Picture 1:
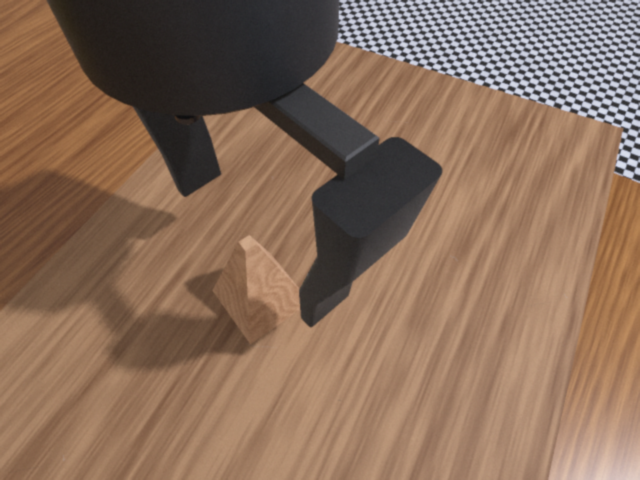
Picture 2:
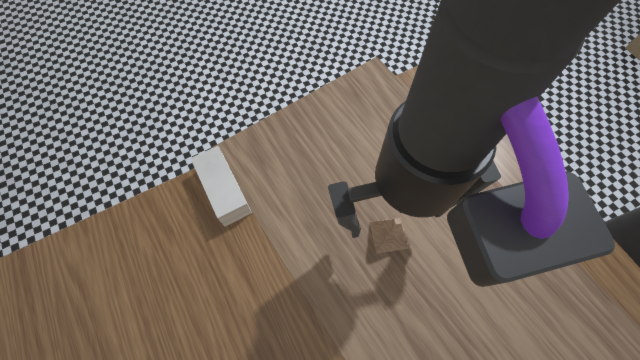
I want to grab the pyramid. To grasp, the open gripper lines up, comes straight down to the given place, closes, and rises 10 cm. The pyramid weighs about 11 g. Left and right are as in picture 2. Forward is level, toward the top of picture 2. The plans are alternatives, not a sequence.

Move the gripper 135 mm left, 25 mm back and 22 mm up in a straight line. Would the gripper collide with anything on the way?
No

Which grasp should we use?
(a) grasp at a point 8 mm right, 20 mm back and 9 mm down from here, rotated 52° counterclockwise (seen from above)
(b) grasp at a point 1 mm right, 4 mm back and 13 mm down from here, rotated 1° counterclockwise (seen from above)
(b)

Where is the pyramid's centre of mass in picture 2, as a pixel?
(391, 231)

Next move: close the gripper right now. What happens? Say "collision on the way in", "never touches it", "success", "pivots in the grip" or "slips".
success

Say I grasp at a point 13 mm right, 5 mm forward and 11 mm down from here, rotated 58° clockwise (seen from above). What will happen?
It slips out as the fingers close.

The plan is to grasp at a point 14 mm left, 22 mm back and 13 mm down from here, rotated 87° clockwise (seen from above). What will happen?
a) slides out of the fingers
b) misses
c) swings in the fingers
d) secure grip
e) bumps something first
b

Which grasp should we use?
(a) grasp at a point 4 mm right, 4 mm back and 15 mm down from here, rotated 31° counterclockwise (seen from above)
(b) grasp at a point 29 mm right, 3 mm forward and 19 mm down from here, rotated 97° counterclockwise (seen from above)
(a)

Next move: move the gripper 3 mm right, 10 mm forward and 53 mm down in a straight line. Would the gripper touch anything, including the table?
Yes.

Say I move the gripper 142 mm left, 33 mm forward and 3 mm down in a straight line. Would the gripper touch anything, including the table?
No
